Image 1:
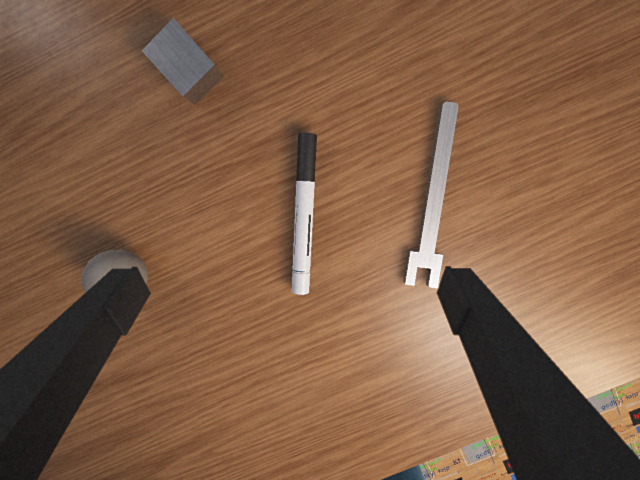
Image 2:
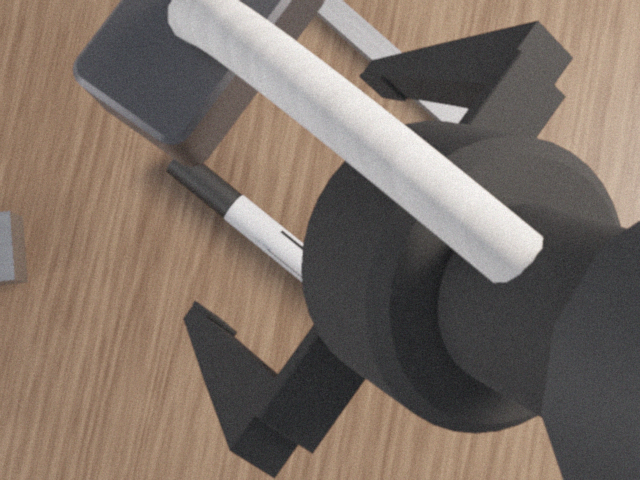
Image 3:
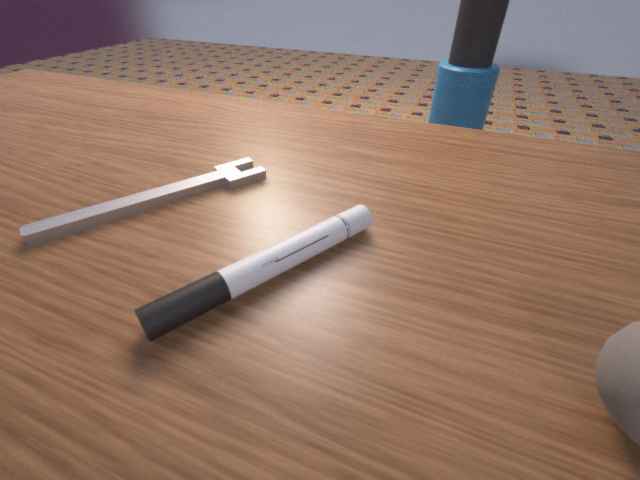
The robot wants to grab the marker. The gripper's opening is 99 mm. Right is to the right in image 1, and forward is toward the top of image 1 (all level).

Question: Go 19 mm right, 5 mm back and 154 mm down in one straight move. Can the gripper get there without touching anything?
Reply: Yes
